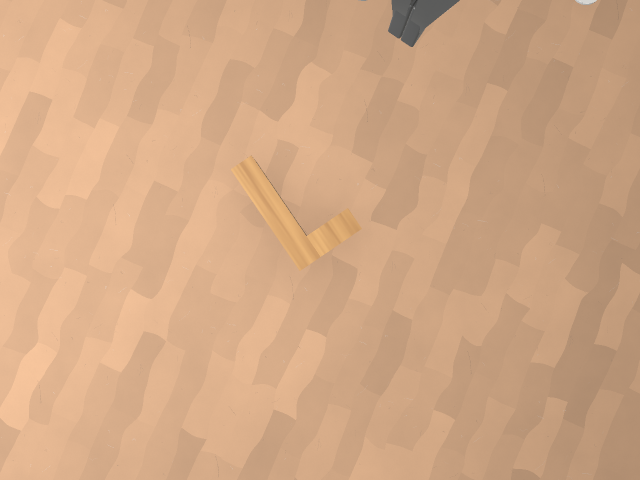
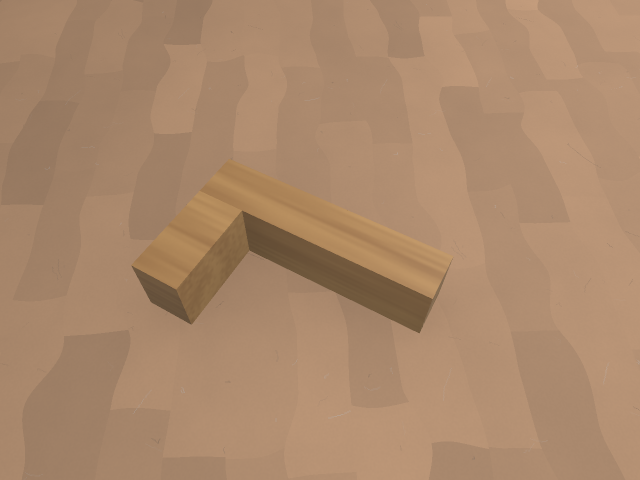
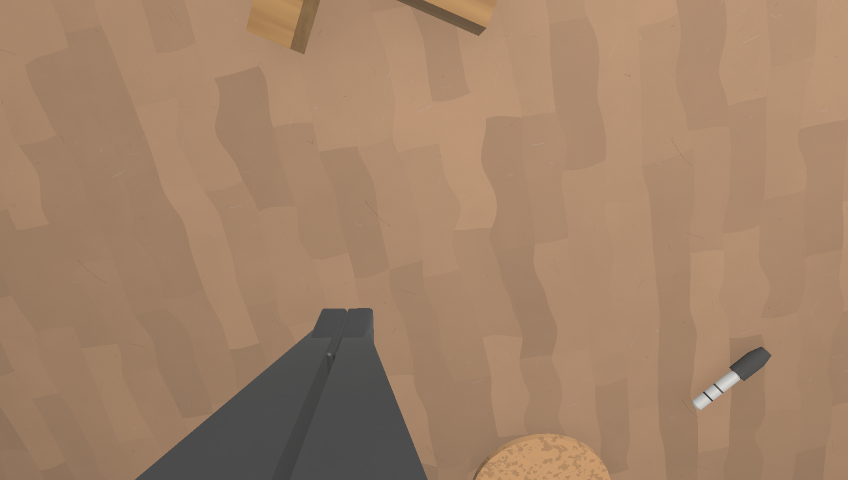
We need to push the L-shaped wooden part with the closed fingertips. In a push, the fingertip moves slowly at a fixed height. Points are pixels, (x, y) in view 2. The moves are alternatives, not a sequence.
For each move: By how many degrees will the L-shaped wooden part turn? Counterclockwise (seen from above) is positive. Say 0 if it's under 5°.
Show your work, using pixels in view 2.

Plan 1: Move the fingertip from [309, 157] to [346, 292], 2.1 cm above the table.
Center of mass: [285, 246]
Looking along the push, its line passes 1.6 cm left of the center of mass.
Pushing on the left turns it clockwise.
Answer: -31

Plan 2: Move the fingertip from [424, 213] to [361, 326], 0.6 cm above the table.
Center of mass: [285, 246]
Looking along the push, its line passes 3.8 cm left of the center of mass.
Pushing on the left turns it clockwise.
Answer: -36
